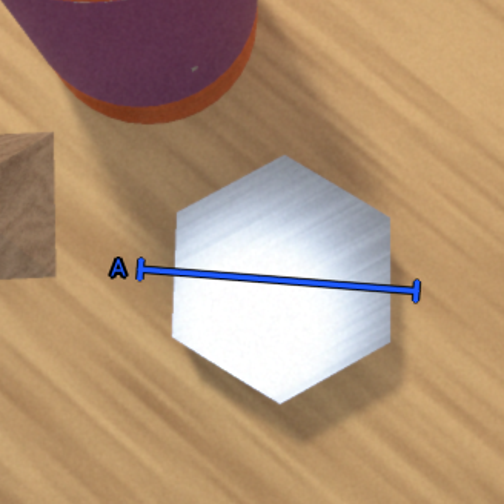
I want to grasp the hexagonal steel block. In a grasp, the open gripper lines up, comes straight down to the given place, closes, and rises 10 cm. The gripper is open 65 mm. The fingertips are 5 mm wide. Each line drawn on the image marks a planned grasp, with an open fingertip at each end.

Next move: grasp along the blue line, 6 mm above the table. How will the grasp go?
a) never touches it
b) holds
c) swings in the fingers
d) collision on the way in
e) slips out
b
